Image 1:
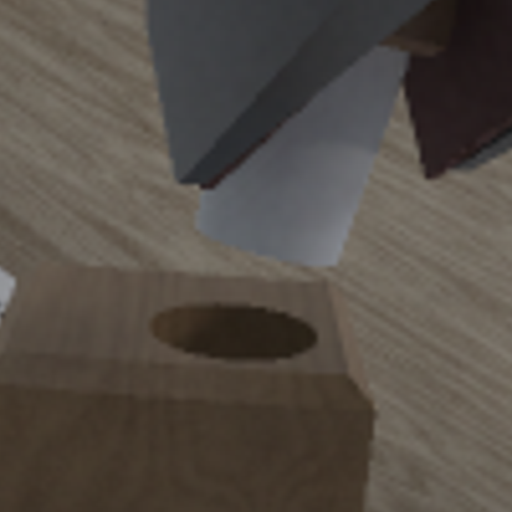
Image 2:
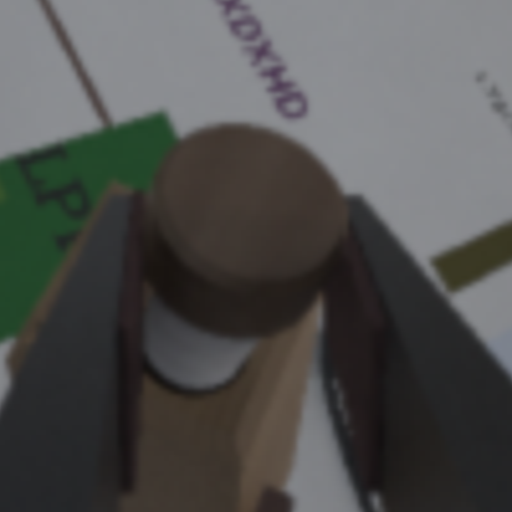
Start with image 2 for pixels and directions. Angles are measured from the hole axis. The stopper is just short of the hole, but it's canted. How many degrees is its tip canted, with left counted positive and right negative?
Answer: +11°
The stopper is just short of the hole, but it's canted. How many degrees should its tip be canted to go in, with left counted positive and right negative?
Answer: -11°
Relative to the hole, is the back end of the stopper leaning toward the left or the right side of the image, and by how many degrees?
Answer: Toward the right side, 11 degrees
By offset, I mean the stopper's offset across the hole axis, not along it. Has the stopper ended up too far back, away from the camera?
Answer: No
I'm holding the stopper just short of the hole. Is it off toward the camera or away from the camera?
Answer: It's off toward the camera.
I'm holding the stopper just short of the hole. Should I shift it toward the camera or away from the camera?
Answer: I should shift it away from the camera.
